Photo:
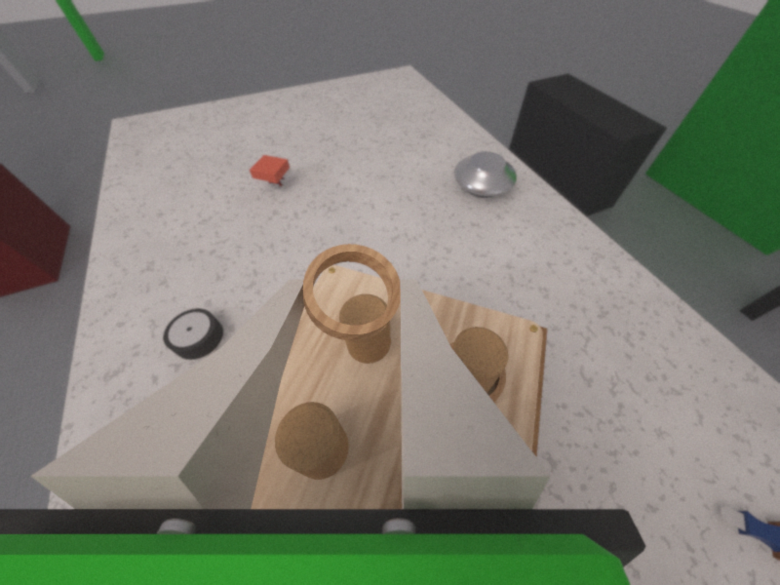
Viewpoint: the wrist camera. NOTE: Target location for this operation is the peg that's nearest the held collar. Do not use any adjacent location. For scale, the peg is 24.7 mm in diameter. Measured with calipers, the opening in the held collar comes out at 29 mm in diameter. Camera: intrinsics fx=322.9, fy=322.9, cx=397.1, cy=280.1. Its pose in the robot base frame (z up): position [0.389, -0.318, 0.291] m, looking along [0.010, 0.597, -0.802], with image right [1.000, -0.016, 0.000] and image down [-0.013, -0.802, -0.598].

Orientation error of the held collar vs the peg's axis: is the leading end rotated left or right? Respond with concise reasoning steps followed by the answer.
Leading end at (351, 295)
10 mm back along its center line: (354, 285)
If it were straight, that would be at (348, 279)
The difference has a component of 5.6 px right
At about 2.81 px/mm, that's 5.6 / 2.81 = 2.0 mm
Its upper end leans asin(2.0 / 10) = 12° that way, so its leading end points left
=> left
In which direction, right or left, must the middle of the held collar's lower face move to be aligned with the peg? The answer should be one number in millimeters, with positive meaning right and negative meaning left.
4.1
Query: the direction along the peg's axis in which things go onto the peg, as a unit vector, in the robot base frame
[0.00, 0.00, -1.00]
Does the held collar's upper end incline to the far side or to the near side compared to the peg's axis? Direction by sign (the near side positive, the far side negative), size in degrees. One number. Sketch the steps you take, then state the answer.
Leading end at (351, 295)
10 mm back along its center line: (354, 285)
If it were straight, that would be at (348, 279)
The difference has a component of 5.4 px to the near side
At about 2.22 px/mm, that's 5.4 / 2.22 = 2.4 mm
Its upper end leans asin(2.4 / 10) = 14° that way, so its leading end points to the far side
=> 14
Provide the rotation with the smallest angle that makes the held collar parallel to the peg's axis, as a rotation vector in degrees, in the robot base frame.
[-11, -14, 0]
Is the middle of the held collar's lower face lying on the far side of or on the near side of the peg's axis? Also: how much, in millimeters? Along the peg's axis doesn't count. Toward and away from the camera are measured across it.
near side, 10.5 mm
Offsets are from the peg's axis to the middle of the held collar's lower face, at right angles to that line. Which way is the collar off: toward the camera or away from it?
Toward the camera, 10.5 mm.
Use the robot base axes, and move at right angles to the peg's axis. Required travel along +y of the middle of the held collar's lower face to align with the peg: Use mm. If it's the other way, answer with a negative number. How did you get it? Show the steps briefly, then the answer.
Move right ≈ 4.1 mm, along [0.98, 0.20, 0.00]
Move to the far side ≈ 10.5 mm, along [-0.20, 0.98, 0.00]
y: 4.1 × 0.2 + 10.5 × 0.98 = 11.1 mm
=> 11.1
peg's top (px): (364, 312)
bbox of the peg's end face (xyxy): [342, 294, 385, 331]
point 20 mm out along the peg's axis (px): (360, 288)
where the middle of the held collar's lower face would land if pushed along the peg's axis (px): (358, 333)
